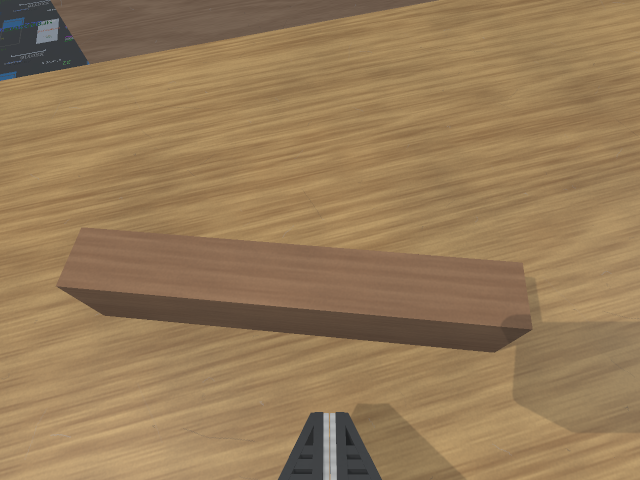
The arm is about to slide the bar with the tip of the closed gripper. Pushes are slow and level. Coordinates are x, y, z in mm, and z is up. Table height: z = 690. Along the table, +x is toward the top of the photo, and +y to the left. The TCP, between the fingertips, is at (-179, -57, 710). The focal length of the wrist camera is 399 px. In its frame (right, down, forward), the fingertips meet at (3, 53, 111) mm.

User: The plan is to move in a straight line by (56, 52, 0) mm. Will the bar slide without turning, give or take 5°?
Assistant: No

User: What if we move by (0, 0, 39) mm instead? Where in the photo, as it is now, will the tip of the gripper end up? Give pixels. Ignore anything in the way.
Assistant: (329, 421)

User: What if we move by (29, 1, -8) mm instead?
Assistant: (324, 333)
